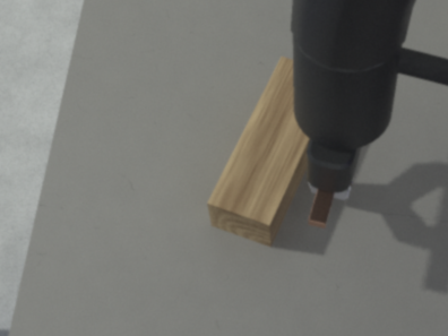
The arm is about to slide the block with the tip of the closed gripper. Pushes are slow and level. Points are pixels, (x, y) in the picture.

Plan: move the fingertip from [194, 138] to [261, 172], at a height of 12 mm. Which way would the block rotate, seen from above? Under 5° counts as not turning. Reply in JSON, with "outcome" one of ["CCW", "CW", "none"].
{"outcome": "CCW"}
